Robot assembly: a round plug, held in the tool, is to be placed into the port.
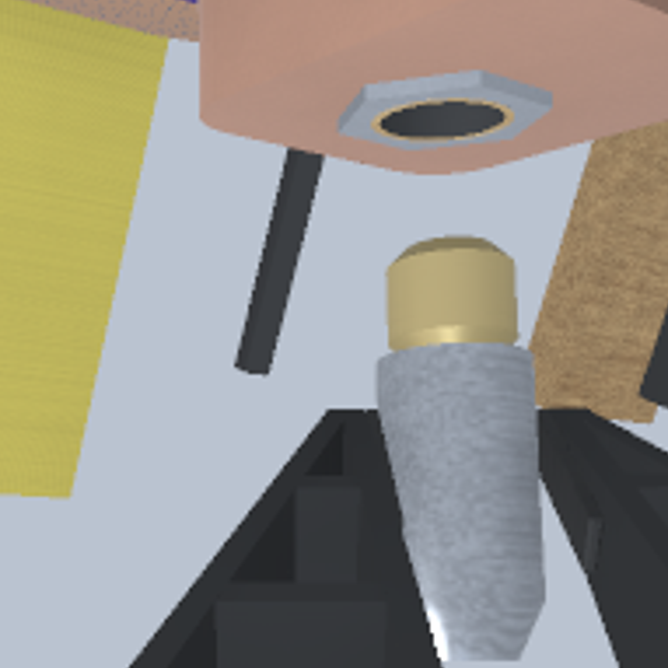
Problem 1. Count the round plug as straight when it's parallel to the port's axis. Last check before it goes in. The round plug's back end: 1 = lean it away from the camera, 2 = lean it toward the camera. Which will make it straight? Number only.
1
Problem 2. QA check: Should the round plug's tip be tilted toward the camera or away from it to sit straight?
The tip should be tilted 7° toward the camera.
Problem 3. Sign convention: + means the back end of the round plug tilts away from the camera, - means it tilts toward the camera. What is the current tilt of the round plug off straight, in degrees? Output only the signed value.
-7
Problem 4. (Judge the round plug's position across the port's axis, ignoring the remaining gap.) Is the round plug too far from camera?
No
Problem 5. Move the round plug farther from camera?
Yes
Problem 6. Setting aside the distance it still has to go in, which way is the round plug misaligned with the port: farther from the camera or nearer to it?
Nearer
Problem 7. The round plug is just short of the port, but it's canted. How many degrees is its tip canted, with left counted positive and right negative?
+2°
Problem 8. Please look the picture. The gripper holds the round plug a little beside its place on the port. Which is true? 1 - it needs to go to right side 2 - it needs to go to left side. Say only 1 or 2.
2
